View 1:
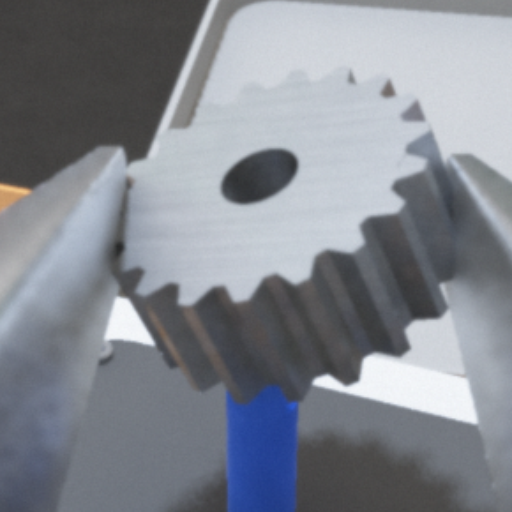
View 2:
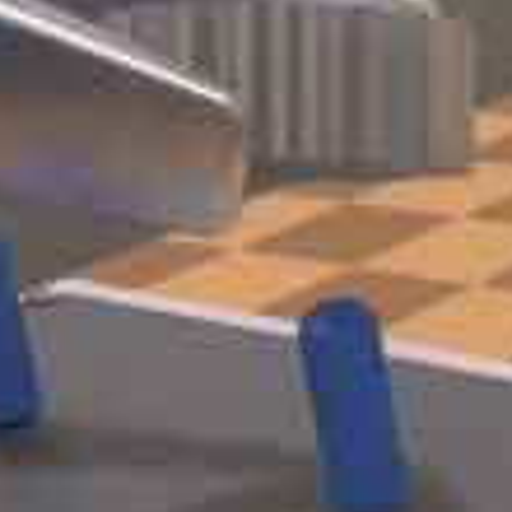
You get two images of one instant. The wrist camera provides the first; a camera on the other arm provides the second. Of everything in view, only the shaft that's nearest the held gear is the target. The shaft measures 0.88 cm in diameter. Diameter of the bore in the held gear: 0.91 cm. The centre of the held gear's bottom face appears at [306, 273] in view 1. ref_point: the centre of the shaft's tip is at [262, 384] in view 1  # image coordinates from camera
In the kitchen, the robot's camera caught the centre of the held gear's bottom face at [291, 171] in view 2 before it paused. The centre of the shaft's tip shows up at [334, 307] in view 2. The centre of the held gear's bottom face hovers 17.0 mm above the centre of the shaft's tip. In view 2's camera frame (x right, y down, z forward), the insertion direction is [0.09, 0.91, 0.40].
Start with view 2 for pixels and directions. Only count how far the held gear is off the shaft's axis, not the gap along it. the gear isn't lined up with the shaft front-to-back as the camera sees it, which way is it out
forward, toward the camera

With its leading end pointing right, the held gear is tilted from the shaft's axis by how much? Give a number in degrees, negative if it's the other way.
-10

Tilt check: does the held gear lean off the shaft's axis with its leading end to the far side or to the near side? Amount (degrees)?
Near side, 19°

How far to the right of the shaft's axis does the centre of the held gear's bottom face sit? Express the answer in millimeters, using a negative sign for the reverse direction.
-1.9

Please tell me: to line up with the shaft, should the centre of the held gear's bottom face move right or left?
Right

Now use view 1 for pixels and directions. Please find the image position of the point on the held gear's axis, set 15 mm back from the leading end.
[259, 176]

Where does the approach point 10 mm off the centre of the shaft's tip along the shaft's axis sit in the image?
[262, 323]

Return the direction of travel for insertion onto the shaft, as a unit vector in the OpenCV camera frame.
[0.03, 0.83, 0.56]

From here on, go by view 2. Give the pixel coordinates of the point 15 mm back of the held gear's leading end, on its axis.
[290, 25]

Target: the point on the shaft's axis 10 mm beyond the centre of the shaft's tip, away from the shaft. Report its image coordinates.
[318, 219]

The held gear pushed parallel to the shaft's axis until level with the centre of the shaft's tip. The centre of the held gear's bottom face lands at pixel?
[319, 323]

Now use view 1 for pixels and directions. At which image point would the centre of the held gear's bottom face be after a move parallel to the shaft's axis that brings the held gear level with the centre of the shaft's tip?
[303, 380]

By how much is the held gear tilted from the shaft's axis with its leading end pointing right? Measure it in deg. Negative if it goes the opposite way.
+21

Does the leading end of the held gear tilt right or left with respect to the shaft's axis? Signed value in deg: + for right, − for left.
+21
